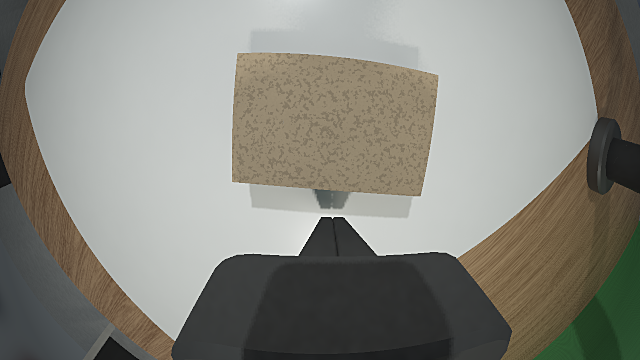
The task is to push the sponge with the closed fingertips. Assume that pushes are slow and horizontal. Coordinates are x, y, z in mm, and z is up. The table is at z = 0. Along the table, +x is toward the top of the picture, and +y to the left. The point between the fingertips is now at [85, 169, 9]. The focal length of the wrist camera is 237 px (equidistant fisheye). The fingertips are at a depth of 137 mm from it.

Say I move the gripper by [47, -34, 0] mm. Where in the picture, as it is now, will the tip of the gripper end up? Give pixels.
[395, 141]

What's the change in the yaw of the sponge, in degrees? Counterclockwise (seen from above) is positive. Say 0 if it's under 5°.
27
